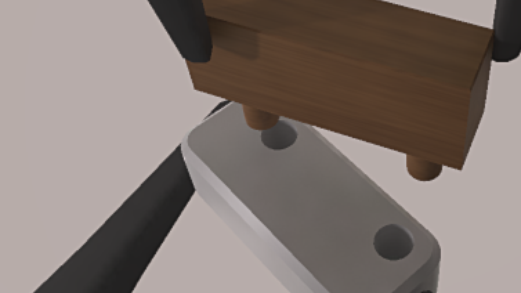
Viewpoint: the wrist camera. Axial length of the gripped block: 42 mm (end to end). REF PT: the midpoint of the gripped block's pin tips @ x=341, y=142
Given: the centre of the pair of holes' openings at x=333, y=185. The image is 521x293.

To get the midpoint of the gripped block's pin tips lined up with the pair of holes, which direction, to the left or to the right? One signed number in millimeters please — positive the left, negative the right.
3.0
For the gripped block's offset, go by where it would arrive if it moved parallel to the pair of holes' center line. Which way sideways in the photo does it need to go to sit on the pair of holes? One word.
left
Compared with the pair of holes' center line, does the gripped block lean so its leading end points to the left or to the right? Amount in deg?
0°
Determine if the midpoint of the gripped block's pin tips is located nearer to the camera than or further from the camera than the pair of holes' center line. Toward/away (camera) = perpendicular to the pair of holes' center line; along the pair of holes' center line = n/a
further
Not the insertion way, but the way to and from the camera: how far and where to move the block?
7.4 mm closer to the camera
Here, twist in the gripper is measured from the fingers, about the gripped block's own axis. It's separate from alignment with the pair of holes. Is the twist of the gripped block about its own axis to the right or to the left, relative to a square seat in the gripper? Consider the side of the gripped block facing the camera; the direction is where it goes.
left
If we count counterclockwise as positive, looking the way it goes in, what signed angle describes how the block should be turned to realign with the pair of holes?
-26°
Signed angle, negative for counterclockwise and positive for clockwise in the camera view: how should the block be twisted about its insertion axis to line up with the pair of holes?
26°
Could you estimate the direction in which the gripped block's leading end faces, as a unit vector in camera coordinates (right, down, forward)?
[0.00, 0.62, 0.78]
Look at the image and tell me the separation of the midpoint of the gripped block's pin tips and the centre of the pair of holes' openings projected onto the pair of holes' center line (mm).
7.2
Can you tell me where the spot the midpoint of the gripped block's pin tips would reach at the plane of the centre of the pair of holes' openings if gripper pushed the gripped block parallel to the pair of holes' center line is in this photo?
x=343, y=159
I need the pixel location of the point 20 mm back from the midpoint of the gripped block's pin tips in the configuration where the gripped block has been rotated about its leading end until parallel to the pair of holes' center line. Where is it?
x=336, y=89
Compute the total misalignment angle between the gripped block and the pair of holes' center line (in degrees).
0
